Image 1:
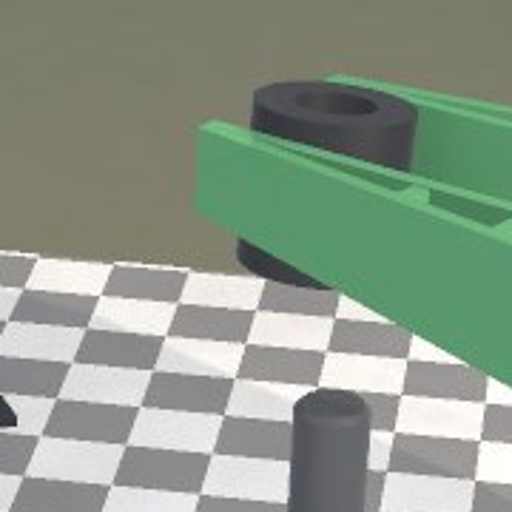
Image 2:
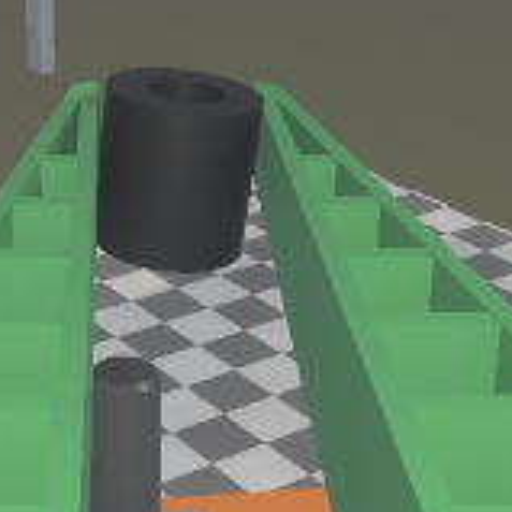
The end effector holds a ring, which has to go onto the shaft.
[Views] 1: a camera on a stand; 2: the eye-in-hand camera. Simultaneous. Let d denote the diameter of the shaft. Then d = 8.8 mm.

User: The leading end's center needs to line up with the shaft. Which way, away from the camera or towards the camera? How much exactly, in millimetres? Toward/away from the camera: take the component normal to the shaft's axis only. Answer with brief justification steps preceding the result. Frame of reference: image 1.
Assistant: Image 1: leading end at (316, 264), shaft at (333, 402)
Image 2: leading end at (164, 241), shaft at (124, 369)
Let g be the gap along the axis, d the offset away from image 1's camera, and s the offset to the right in image 1
s ≈ -2.8 mm
In image 1 it looks 15.3 mm out along the axis: 0.9 g + 0.44 d = 15.3
In image 2 it looks 4.8 mm across the axis (right is positive): 0.78 d + 0.62 s = 4.8
Solving: g = 12.9 mm, d = 8.4 mm
=> Towards, 8.4 mm
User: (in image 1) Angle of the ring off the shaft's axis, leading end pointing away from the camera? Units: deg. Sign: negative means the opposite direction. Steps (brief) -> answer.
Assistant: If it were straight, the ring would be seen about 66° from end-on
It's seen about 72° from end-on
Its top leans 72 - 66 = 6° away from the camera, so its leading end points towards the camera
=> -6
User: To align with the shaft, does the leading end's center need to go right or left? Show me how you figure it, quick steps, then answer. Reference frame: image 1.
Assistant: Leading end at (316, 264), shaft at (333, 402)
Gap along the axis ≈ 13.0 mm
Pushed straight on, it lands at (310, 369)
Its miss has a component of 24.8 px left
Scale that way ≈ 8.92 px/mm
Offset = 24.8 / 8.92 = 2.8 mm
=> Right
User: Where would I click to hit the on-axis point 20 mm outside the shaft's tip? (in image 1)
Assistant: (343, 237)
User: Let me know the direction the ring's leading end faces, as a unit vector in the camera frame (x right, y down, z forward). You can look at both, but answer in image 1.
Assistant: [-0.09, 0.93, 0.34]
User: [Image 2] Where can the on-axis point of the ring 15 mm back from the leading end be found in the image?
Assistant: (181, 121)
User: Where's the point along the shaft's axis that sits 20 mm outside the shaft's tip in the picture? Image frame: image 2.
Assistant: (124, 210)
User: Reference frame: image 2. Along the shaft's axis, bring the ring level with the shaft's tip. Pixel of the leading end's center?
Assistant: (163, 340)
